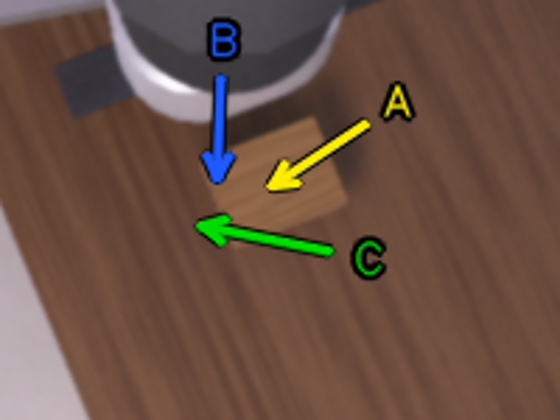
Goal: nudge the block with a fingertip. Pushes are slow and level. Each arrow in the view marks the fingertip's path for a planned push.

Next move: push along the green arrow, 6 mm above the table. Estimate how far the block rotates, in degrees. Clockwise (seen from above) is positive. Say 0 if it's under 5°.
25
